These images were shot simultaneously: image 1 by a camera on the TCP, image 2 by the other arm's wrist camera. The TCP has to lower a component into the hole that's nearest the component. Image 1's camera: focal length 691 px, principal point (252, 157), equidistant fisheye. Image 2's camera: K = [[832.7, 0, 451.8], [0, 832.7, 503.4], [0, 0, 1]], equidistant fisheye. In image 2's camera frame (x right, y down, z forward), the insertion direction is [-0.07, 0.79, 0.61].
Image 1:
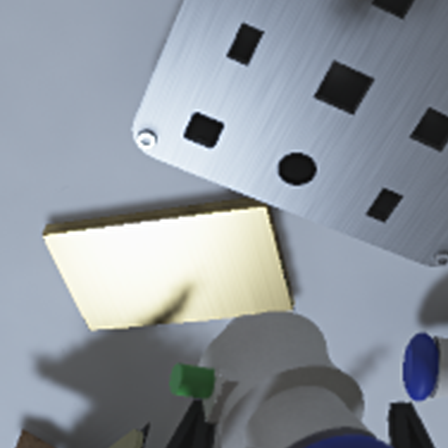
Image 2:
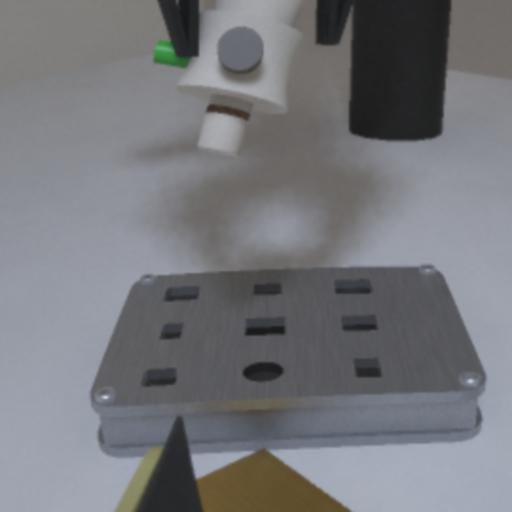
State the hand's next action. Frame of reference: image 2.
Swing the component's back end 15.5 degrees left and 18.6 degrees closer to the camera, pivoting on its leading end. Move the component 9.2 mm right and 4.6 mm farther from the camera. Then slide it straight in.

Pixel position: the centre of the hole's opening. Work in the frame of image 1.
(296, 169)

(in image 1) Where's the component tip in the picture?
(245, 333)

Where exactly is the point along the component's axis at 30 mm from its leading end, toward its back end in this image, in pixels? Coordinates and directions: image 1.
(290, 419)

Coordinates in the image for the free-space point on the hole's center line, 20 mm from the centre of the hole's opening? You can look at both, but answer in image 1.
(295, 209)

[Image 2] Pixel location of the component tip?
(218, 151)

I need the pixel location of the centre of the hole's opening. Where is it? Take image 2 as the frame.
(263, 371)

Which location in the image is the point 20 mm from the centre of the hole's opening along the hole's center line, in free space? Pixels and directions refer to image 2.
(260, 307)

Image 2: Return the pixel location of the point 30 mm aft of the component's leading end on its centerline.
(249, 37)

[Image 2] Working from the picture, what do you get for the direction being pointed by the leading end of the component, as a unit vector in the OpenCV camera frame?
[-0.25, 0.93, 0.26]

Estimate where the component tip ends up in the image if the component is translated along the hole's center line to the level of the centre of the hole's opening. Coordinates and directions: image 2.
(231, 382)

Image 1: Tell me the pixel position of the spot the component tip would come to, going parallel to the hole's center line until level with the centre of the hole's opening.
(262, 171)
